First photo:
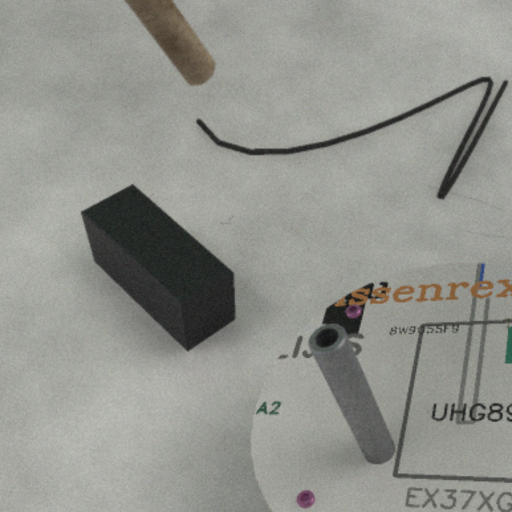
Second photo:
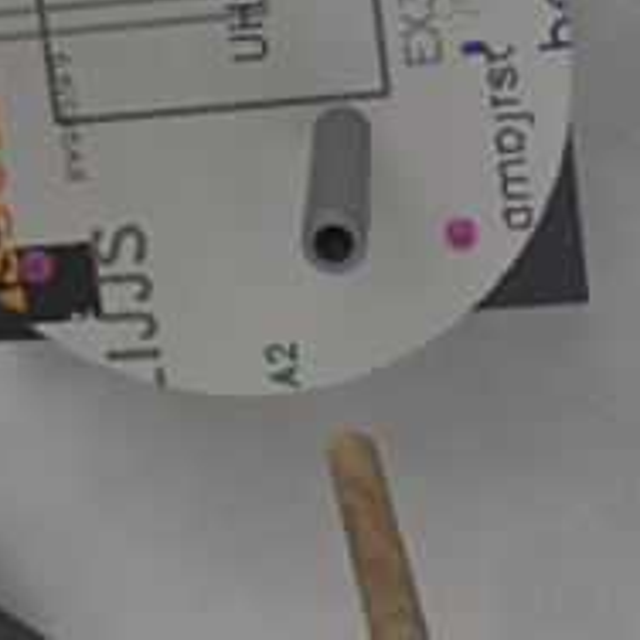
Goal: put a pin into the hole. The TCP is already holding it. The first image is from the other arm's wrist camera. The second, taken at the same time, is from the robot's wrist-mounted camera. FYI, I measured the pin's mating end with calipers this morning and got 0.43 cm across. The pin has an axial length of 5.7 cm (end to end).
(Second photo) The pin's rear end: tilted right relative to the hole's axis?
yes

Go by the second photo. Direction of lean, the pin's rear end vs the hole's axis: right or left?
right

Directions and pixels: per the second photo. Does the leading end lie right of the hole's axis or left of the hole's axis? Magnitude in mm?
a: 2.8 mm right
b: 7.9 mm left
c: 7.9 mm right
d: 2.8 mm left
a

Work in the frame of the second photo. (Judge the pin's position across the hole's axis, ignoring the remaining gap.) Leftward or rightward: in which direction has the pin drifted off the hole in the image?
Rightward

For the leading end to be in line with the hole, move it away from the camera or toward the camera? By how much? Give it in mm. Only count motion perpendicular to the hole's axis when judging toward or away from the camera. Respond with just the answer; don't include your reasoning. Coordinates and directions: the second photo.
away, 2.4 mm

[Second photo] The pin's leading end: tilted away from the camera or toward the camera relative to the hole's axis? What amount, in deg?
toward, 6.0°
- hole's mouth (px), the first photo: (326, 337)
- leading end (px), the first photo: (203, 75)
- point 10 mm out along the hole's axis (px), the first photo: (309, 300)
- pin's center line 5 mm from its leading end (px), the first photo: (178, 41)
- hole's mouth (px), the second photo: (334, 243)
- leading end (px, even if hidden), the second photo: (351, 450)
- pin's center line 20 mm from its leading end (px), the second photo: (389, 599)
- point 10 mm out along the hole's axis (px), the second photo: (331, 277)
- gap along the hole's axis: 54.1 mm
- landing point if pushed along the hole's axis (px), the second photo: (360, 225)
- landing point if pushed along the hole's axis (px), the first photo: (332, 350)

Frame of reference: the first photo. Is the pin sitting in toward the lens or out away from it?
in

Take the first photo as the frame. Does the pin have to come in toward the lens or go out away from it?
out

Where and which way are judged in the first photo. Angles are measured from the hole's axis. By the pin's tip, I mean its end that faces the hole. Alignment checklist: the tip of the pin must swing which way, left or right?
left
